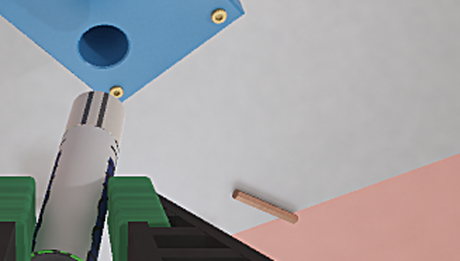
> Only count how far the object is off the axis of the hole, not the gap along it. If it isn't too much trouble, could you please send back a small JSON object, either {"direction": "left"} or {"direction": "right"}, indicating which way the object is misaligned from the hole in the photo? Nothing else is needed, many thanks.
{"direction": "left"}
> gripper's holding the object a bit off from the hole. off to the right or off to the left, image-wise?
to the left
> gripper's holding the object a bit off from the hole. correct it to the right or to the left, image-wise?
to the right
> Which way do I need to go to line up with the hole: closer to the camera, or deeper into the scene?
Deeper into the scene.
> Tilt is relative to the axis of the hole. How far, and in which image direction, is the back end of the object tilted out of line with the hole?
11° to the left
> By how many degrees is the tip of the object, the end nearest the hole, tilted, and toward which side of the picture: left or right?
11° to the right
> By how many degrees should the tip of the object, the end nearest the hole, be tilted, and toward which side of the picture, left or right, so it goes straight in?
11° to the left
